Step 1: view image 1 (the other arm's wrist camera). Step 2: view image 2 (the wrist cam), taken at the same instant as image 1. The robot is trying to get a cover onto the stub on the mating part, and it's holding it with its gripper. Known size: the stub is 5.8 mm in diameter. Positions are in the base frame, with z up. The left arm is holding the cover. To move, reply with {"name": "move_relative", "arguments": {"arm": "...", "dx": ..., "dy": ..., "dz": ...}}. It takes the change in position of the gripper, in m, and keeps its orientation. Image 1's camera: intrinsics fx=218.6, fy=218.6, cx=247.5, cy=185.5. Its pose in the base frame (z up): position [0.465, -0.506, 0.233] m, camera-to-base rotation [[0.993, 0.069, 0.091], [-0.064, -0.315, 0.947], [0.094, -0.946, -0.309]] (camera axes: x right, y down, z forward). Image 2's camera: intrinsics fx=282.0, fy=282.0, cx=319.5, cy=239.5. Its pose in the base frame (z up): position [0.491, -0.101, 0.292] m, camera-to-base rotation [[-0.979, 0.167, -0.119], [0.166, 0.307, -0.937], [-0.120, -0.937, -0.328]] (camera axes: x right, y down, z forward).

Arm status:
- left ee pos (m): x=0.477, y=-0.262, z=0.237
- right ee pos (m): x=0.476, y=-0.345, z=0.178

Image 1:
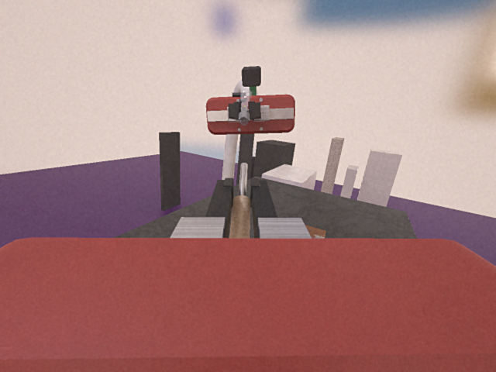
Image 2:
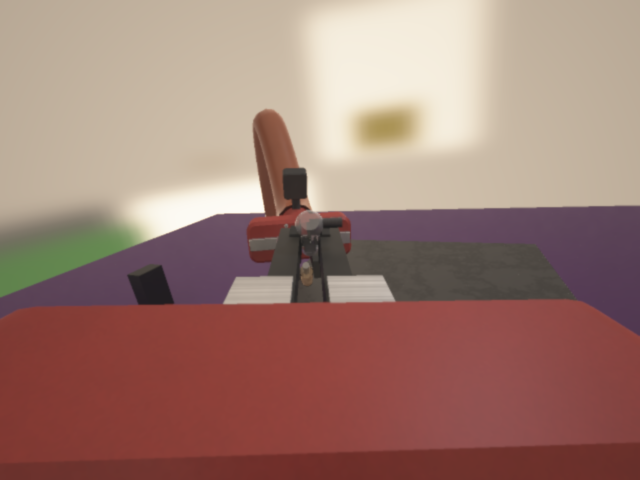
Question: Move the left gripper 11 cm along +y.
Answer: {"name": "move_relative", "arguments": {"arm": "left", "dx": 0.000, "dy": 0.110, "dz": 0.000}}

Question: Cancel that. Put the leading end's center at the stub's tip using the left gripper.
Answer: {"name": "move_relative", "arguments": {"arm": "left", "dx": 0.001, "dy": -0.051, "dz": -0.034}}
